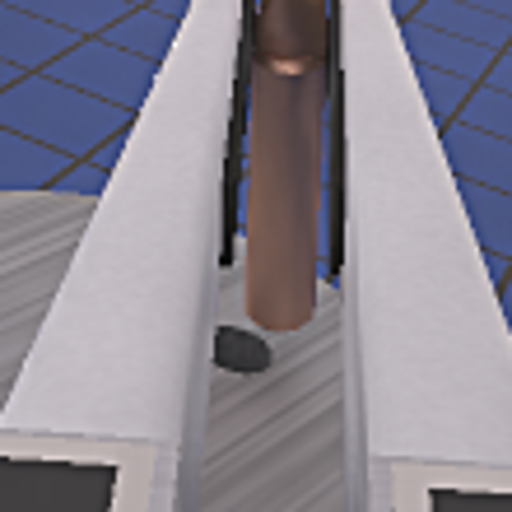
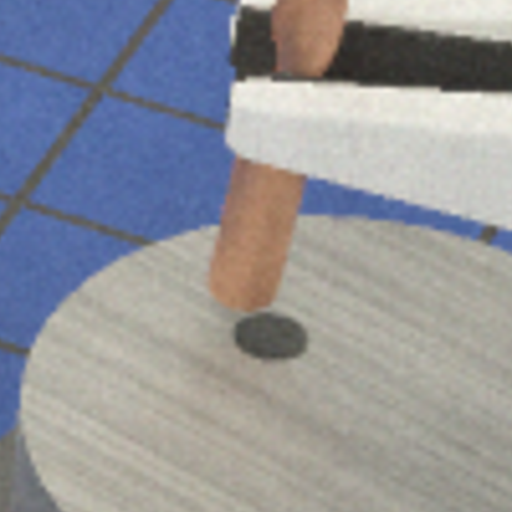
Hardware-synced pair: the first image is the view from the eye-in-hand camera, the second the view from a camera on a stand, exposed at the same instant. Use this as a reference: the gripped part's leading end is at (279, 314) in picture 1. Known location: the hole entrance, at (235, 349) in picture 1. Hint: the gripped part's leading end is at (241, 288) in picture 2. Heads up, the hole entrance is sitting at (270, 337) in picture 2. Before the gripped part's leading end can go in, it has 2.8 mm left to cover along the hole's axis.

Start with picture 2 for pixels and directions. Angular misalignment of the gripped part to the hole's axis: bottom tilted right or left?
left
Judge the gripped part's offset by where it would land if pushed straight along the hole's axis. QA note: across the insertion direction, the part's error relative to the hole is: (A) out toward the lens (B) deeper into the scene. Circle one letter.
B
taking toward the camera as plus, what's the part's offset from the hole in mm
-3.6 mm
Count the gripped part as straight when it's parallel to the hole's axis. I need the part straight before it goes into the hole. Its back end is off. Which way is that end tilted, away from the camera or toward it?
Toward the camera.
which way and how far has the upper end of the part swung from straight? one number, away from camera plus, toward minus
-9°
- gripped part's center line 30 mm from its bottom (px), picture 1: (290, 40)
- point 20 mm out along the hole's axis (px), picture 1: (276, 166)
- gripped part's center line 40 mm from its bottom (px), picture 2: (309, 8)
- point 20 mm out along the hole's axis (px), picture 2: (292, 176)
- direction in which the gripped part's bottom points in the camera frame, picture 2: [-0.08, 0.69, 0.72]
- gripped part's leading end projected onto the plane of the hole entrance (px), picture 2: (238, 310)
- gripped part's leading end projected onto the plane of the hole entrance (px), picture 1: (273, 338)
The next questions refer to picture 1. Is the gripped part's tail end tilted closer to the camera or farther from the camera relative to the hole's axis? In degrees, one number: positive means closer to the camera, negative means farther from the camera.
+5
